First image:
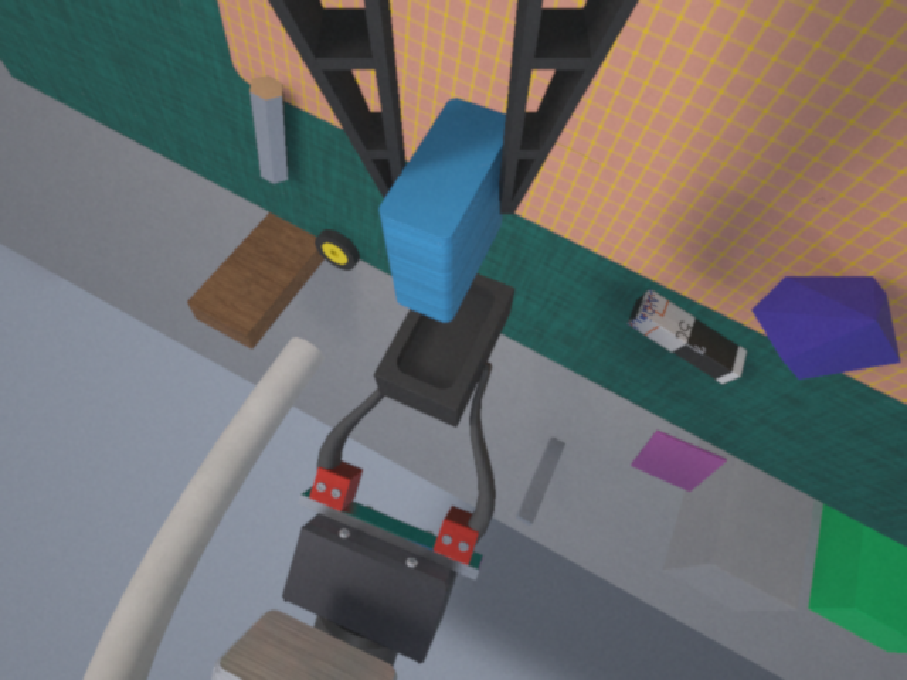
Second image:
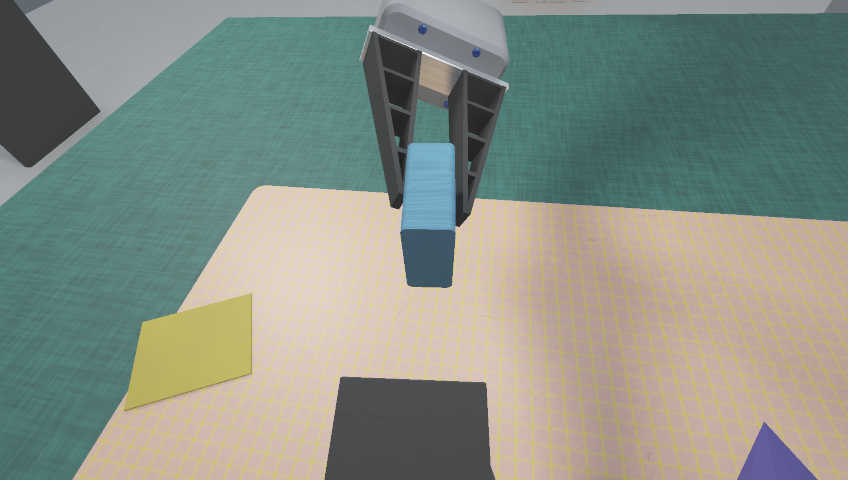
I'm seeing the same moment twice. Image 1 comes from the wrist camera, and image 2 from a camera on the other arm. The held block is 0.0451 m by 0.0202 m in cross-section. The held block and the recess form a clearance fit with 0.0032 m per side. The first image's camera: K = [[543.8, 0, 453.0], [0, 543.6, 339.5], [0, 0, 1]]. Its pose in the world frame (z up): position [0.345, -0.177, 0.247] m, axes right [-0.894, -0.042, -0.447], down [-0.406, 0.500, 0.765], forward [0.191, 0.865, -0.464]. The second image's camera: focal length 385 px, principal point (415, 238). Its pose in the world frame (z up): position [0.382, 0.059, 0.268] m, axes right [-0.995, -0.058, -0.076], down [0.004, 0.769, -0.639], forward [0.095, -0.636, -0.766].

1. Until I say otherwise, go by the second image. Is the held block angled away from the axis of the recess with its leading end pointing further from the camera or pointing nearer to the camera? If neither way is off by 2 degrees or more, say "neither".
neither
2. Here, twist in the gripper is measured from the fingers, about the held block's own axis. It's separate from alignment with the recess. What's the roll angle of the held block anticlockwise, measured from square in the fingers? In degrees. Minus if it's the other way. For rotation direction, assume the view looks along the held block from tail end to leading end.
-25
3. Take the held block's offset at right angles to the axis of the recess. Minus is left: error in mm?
1.9 mm
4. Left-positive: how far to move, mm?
1.9 mm
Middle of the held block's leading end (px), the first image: (450, 259)
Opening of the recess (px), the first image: (447, 329)
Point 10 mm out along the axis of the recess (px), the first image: (446, 318)
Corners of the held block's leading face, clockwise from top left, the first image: (451, 200), (504, 220), (449, 325), (393, 302)
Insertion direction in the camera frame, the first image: [0.00, 0.43, 0.90]
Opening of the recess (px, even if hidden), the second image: (417, 404)
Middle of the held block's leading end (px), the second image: (428, 261)
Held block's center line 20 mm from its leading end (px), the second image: (430, 222)
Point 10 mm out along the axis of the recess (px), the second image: (418, 373)
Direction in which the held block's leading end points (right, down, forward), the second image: [-0.05, 0.83, -0.56]
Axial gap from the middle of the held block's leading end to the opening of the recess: 54.1 mm
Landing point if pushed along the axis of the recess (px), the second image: (423, 404)
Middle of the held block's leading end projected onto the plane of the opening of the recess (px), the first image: (451, 330)
